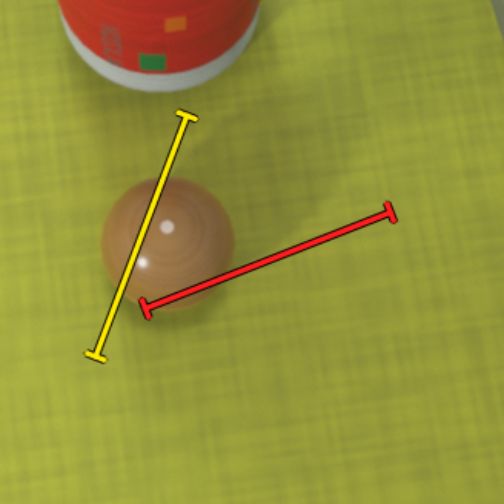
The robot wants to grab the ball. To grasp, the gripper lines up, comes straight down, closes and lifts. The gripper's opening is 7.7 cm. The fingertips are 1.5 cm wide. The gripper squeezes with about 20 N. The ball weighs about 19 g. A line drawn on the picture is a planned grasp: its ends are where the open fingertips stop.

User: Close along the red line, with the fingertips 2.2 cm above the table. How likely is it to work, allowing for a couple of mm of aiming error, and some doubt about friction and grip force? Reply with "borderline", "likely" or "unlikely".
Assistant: unlikely
